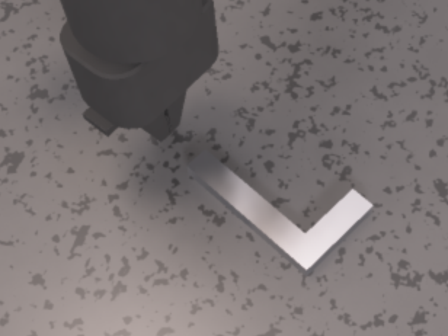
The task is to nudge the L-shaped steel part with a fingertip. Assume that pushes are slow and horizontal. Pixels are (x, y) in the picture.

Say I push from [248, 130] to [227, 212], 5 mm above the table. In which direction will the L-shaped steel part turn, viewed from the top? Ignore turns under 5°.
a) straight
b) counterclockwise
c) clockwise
b
